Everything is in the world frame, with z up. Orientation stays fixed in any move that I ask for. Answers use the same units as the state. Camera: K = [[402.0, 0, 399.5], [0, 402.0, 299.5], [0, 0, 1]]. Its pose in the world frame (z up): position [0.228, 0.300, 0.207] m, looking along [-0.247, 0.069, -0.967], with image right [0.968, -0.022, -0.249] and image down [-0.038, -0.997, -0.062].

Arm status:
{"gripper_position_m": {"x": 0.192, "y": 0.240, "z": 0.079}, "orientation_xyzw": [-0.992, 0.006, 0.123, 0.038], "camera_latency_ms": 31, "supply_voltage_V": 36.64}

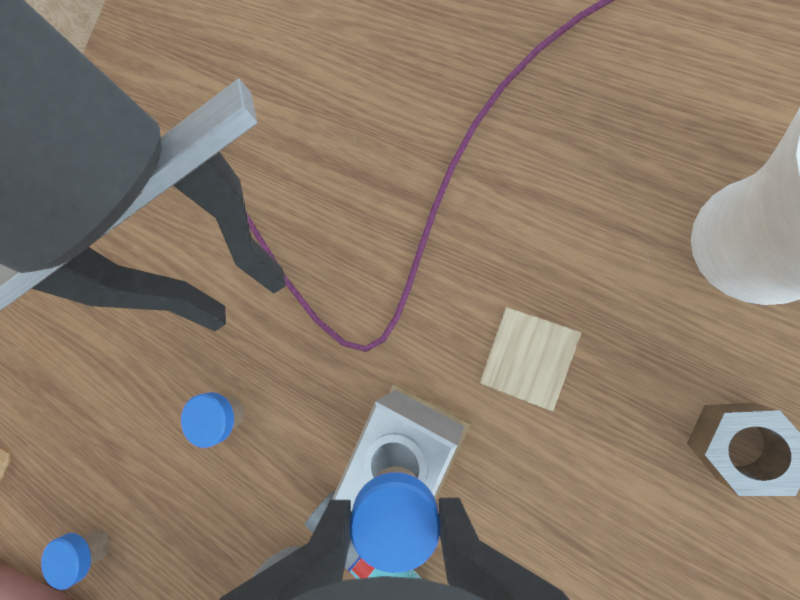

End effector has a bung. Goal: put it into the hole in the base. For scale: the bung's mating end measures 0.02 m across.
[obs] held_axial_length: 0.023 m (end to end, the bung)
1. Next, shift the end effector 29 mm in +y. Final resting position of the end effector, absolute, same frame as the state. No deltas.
{"x": 0.192, "y": 0.269, "z": 0.079}
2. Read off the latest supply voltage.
36.64 V
